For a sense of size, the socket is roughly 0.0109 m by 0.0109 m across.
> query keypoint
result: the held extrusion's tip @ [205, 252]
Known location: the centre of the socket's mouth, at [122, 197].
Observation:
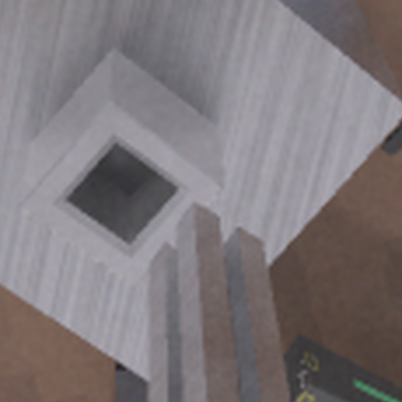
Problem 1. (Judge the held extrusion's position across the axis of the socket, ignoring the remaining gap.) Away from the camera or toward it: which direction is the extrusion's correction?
Away from the camera.
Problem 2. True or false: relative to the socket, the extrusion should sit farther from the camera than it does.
True
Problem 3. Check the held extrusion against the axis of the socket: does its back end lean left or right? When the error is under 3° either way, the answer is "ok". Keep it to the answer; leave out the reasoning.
ok
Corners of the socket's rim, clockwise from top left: [115, 144], [179, 191], [129, 248], [64, 203]
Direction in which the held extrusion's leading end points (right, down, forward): [-0.24, -0.37, 0.90]
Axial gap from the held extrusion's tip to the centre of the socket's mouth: 26.1 mm
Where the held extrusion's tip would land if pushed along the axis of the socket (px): [199, 179]
